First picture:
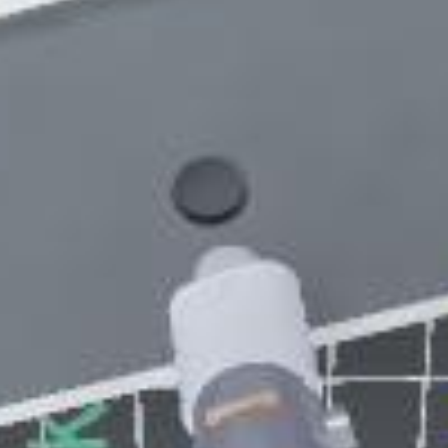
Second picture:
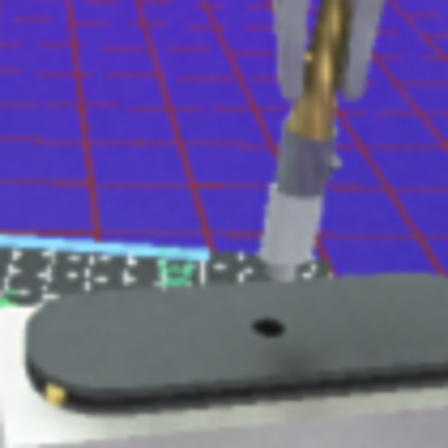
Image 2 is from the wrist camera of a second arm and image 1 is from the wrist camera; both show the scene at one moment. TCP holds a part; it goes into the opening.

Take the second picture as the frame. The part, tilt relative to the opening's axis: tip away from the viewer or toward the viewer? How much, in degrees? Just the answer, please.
Away, 2 degrees
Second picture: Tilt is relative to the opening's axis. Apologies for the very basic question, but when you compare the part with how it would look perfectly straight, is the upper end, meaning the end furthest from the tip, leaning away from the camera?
No
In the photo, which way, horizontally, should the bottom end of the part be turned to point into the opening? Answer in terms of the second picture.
Right
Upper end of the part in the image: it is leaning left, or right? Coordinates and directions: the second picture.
right
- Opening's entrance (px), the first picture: [210, 191]
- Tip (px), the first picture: [229, 274]
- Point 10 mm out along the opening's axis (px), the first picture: [215, 233]
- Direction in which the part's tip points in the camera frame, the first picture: [-0.09, -0.60, 0.80]
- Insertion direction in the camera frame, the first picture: [-0.06, -0.56, 0.83]
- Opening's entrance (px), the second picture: [269, 327]
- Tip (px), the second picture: [281, 274]
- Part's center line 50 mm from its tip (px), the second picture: [317, 90]
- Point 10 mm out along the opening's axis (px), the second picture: [273, 295]
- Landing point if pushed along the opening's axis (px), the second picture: [273, 330]
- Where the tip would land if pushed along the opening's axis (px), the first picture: [220, 201]
